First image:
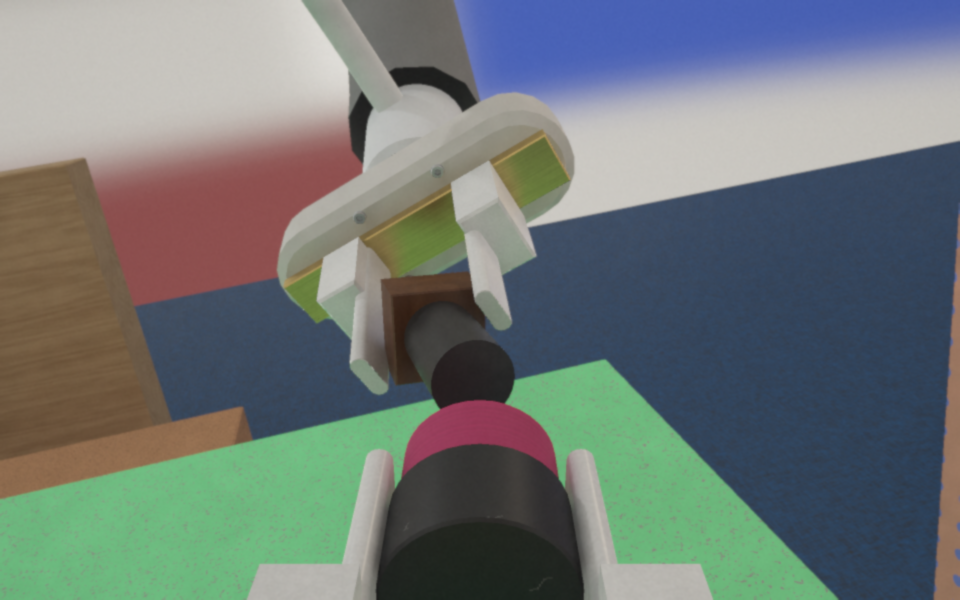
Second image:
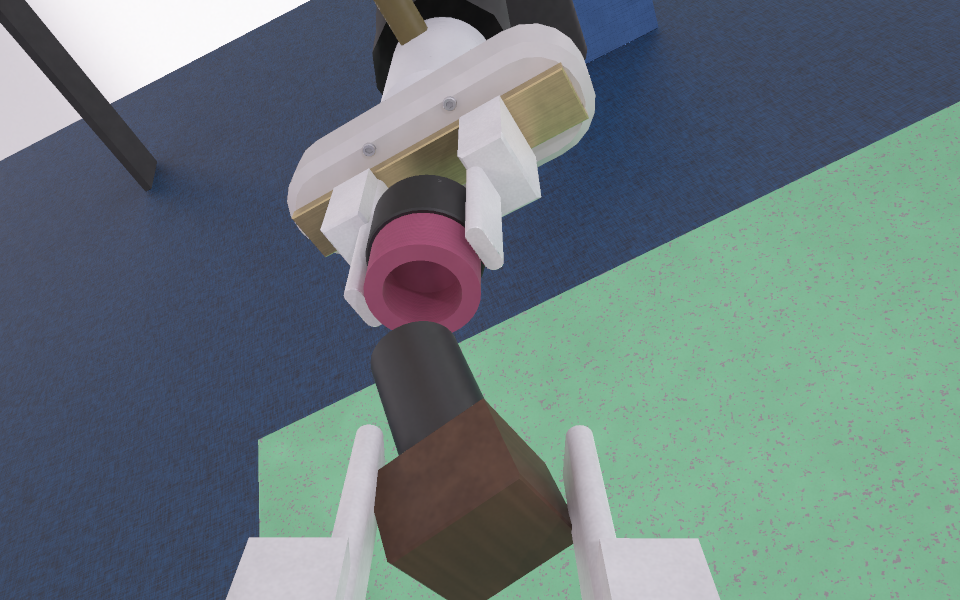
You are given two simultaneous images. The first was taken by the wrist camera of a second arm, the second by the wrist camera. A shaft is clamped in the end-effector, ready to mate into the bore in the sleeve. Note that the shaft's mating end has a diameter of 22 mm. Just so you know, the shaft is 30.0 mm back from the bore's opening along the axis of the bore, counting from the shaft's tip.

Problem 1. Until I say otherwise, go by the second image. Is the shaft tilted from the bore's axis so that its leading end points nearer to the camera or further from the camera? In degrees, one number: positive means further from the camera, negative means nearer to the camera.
3

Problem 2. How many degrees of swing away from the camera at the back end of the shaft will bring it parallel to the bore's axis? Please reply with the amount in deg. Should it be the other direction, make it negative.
3

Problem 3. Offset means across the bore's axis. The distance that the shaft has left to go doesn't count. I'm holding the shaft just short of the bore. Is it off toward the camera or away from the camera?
It's off toward the camera.

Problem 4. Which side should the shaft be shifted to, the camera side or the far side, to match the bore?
The far side, 3.1 mm.

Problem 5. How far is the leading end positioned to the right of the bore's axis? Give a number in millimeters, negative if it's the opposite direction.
-0.3

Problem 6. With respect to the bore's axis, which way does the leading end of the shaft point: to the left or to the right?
left

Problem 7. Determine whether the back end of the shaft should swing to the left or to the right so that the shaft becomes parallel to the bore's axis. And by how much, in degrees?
left, 18°
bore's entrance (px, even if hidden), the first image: (480, 464)
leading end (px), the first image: (473, 381)
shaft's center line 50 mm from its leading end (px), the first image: (431, 323)
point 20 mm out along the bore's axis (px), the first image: (480, 412)
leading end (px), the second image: (414, 357)
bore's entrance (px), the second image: (422, 293)
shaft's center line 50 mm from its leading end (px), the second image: (479, 519)
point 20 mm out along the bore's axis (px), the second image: (417, 339)
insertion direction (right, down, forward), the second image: [0.00, -0.61, 0.79]
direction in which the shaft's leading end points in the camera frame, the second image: [-0.32, -0.57, 0.76]
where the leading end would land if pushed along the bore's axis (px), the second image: (422, 284)
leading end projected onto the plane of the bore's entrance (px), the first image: (472, 454)

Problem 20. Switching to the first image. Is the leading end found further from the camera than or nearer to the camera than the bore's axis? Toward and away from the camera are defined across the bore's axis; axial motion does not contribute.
nearer

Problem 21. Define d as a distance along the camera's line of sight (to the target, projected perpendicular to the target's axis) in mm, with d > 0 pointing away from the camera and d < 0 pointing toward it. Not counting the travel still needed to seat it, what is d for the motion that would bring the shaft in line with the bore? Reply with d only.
2.6
